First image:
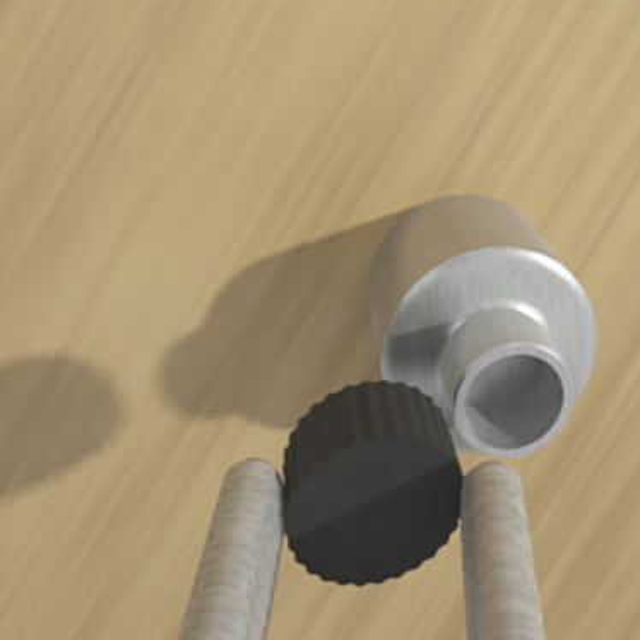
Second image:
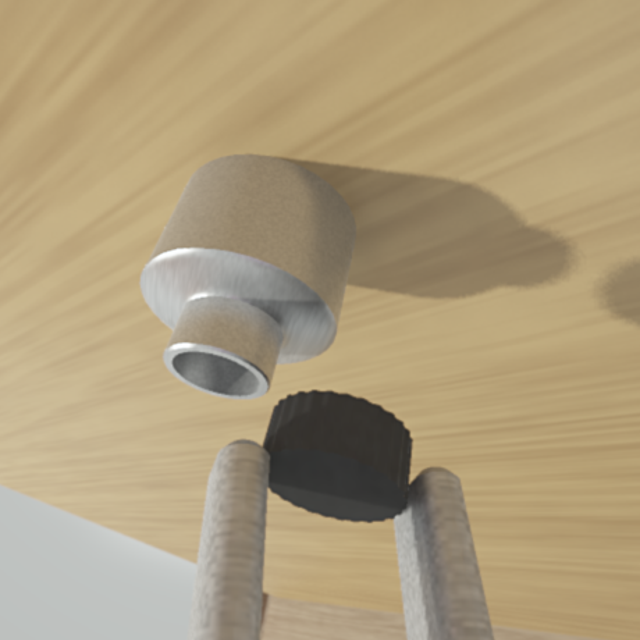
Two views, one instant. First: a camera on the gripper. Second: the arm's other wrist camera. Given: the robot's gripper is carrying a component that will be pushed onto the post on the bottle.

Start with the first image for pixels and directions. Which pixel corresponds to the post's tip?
[514, 402]
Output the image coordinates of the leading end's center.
[367, 451]
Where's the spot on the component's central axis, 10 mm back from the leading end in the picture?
[376, 501]
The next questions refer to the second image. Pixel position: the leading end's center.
[340, 430]
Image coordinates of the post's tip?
[215, 374]
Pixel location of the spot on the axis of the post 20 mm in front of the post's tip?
[182, 470]
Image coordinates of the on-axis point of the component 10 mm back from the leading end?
[331, 477]
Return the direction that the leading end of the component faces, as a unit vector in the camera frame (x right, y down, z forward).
[0.23, -0.64, 0.74]
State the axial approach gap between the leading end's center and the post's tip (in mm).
4.2
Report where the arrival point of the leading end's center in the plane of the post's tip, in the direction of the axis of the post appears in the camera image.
[344, 411]
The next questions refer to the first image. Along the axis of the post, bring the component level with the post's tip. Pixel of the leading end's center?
[365, 433]
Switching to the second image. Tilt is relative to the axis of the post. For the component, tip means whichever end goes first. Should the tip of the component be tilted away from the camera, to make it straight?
No
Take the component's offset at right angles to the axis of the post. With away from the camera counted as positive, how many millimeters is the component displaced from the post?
0.9 mm
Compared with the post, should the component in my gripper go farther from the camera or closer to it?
It should go closer to the camera.
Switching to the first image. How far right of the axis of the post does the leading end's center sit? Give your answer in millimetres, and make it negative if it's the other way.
-28.6
